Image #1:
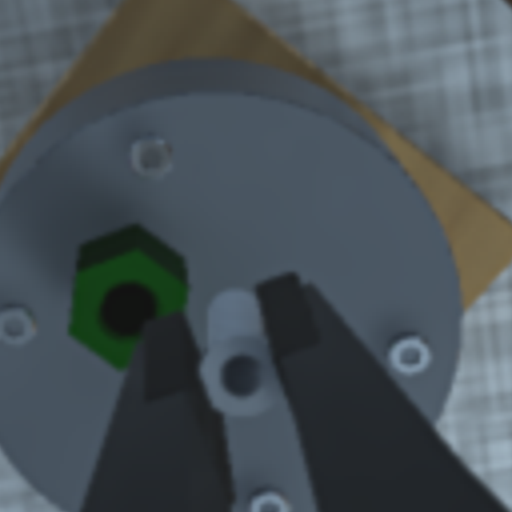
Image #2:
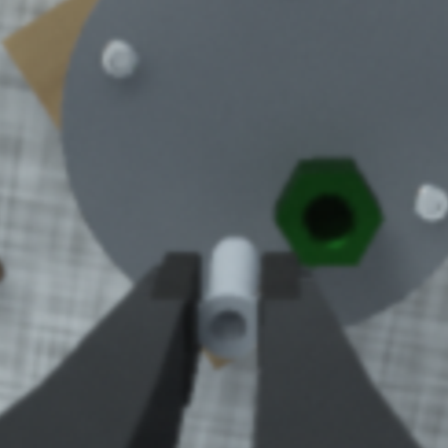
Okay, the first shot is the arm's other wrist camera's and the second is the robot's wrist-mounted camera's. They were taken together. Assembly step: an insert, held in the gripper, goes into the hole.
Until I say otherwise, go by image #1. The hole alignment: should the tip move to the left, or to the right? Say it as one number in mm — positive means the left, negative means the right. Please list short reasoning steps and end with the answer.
Tip at [234, 315], hole at [128, 311]
Gap along the axis ≈ 18.0 mm
Pushed straight in, it lands at [225, 267]
Its miss has a component of 100.5 px to the right
Scale that way ≈ 7.59 px/mm
Offset = 100.5 / 7.59 = 13.2 mm
Final answer: 13.2
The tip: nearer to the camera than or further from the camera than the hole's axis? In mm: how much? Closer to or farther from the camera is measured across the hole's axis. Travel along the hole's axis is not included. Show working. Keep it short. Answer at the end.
Image #1: tip at [234, 315], hole at [128, 311]
Image #2: tip at [235, 259], hole at [329, 220]
Let g be the gap along the axis, d the offset away from image #1's camera, and s the offset to the right in image #1
s ≈ 13.2 mm
In image #1 it looks 0.4 mm out along the axis: 0.35 g + 0.93 d - 0.1 s = 0.4
In image #2 it looks 3.6 mm out along the axis: 0.23 g - 0.89 d - 0.39 s = 3.6
Solving: g = 18.4 mm, d = -5.1 mm
Final answer: 5.1 mm nearer
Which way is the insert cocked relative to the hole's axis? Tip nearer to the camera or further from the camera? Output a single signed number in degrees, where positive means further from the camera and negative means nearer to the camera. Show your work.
If it were straight, the insert would be seen about 21° from end-on
It's seen about 15° from end-on
Its tail end leans 21 - 15 = 6° nearer to the camera, so its tip points further from the camera
Final answer: 6
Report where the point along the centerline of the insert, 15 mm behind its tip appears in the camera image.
[239, 352]
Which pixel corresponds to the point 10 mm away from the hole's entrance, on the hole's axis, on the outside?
[128, 339]
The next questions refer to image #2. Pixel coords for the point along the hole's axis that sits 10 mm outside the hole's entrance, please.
[331, 236]
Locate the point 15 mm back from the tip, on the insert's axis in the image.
[231, 300]
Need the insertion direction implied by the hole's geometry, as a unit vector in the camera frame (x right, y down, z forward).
[0.00, -0.23, 0.97]
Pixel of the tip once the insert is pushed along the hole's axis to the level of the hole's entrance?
[239, 229]
